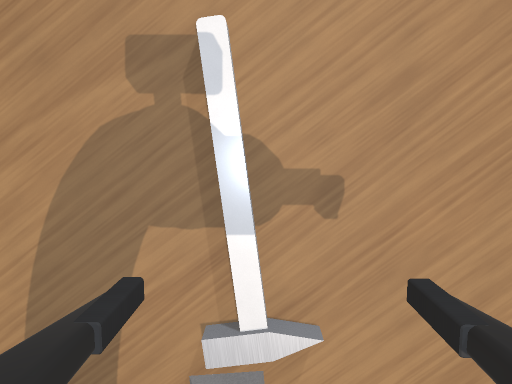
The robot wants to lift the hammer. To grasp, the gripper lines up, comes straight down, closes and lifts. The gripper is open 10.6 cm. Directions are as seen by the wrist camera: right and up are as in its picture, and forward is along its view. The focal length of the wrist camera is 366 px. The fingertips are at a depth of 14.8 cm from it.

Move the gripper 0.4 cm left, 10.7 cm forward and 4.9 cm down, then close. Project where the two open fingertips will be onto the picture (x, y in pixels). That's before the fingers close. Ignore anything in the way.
(185, 318) and (336, 319)

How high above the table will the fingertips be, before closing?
0.7 cm

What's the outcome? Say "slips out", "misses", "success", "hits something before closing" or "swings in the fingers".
success

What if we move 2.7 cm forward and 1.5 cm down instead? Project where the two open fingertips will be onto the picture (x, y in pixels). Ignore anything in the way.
(161, 305) and (383, 306)

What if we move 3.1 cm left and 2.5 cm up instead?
(68, 227) and (329, 227)

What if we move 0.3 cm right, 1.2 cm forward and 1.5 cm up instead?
(160, 248) and (402, 248)

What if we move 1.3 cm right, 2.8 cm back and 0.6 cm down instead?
(157, 328) and (482, 331)

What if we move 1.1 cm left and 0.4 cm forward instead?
(121, 286) and (376, 287)

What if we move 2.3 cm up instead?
(144, 231) and (406, 232)

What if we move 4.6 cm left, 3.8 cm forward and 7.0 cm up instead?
(76, 131) and (284, 131)
